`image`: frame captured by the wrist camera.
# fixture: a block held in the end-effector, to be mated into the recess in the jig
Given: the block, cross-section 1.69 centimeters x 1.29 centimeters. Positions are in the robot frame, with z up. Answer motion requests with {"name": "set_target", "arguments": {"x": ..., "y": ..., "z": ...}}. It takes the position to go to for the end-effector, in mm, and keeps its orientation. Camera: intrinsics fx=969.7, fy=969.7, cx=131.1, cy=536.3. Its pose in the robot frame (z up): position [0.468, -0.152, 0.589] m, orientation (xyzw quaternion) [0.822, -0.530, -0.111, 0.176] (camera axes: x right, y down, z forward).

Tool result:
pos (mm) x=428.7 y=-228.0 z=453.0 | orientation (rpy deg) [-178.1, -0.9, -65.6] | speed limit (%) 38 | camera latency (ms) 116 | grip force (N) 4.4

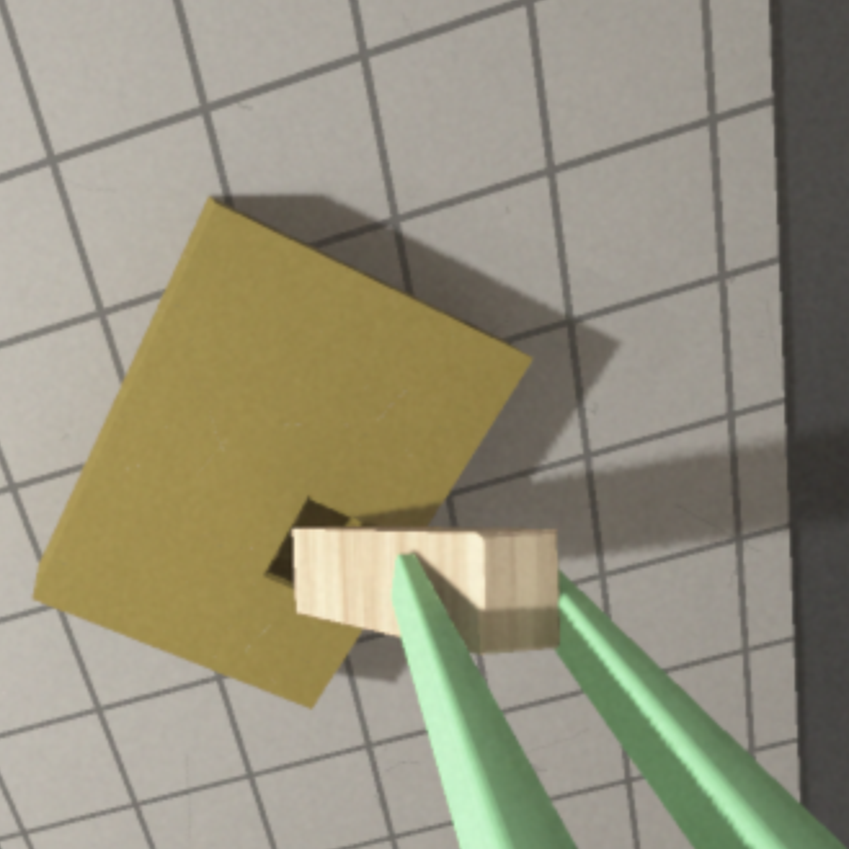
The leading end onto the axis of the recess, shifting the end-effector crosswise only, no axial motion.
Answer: {"name": "set_target", "arguments": {"x": 429.8, "y": -227.9, "z": 453.0}}
